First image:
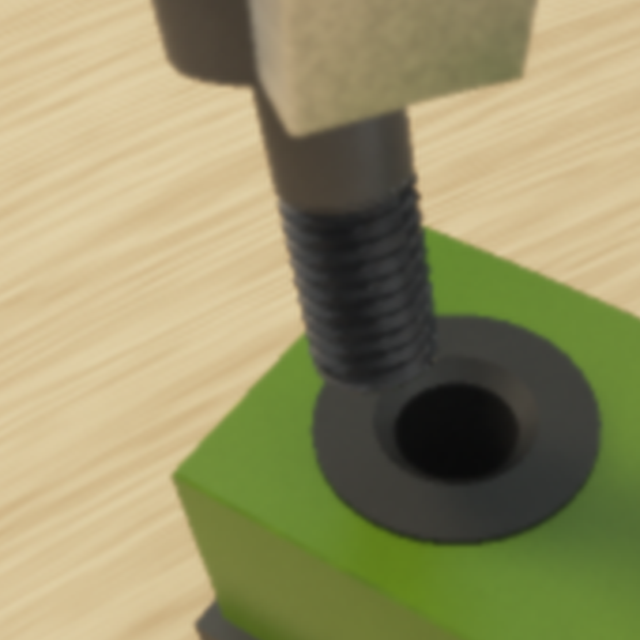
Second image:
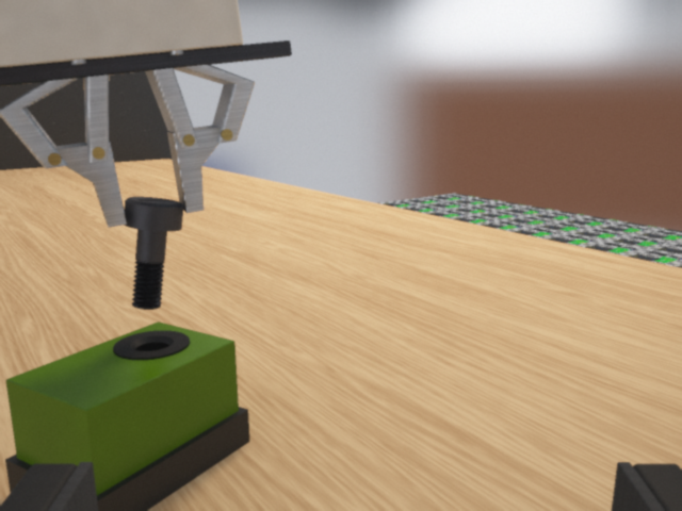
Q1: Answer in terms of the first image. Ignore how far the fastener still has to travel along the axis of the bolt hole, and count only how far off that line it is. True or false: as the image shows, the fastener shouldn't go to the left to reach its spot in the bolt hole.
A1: True
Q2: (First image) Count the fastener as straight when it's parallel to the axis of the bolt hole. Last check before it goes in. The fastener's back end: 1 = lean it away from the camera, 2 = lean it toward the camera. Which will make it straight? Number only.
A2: 2
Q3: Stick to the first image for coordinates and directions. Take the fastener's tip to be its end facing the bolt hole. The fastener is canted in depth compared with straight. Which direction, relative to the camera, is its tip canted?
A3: Toward the camera
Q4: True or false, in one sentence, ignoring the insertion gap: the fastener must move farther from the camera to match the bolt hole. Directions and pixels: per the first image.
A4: True, it must move farther from the camera.
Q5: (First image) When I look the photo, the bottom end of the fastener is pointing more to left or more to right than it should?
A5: right
